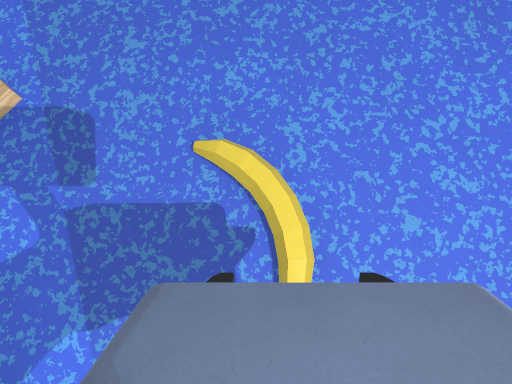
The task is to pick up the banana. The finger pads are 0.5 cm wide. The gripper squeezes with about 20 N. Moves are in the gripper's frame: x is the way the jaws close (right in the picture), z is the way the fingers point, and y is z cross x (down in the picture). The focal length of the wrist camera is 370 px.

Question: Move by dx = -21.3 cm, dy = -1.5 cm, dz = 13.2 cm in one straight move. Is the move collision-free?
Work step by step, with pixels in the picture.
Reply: Path of the gripper's tip: [296, 278] to [8, 189]
Height above the table: 12.3 cm to 1.0 cm
Nothing is in the way.
Answer: Yes

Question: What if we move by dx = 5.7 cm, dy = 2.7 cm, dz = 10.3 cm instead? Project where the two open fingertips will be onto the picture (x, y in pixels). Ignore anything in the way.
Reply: [331, 253] and [406, 253]

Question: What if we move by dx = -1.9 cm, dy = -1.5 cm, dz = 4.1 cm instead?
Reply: [203, 216] and [303, 216]

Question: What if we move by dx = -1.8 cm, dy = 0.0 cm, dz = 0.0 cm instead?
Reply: [189, 278] and [314, 278]

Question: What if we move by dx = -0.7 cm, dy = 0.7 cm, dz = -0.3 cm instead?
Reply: [215, 296] and [342, 296]
